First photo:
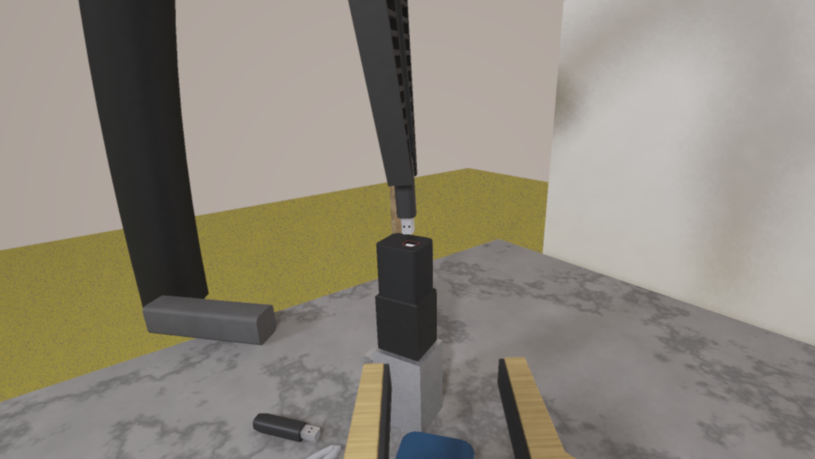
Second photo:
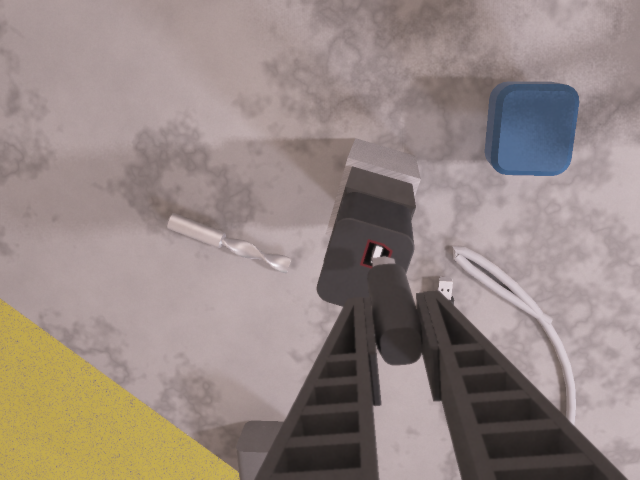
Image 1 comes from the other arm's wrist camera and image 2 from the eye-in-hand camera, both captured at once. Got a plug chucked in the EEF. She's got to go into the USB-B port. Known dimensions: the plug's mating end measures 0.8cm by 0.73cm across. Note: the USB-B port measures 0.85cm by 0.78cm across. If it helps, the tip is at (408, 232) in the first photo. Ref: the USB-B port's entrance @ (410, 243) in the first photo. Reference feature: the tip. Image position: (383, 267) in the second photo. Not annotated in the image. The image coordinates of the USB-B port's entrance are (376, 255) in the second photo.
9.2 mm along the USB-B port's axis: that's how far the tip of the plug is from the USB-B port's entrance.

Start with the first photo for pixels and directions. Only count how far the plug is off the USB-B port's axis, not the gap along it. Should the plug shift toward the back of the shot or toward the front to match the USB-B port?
Toward the back
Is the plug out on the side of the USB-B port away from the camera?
No
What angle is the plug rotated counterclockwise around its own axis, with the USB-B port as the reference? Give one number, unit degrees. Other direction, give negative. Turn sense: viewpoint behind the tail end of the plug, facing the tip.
+21.7
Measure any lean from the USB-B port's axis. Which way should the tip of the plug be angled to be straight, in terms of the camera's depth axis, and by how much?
Toward the camera, 5.0°
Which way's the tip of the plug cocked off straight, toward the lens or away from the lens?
Away
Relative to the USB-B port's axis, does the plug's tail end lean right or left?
left
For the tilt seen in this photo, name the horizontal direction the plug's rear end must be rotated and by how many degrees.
Right, 2.3°
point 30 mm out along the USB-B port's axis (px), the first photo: (409, 201)
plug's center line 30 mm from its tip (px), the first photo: (404, 189)
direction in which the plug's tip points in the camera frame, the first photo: [0.07, 0.91, 0.40]
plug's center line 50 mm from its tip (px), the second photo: (399, 341)
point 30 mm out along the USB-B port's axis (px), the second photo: (374, 289)
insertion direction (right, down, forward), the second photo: [0.12, -0.31, 0.94]
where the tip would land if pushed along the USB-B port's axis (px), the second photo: (384, 258)
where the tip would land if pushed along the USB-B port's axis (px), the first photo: (408, 245)
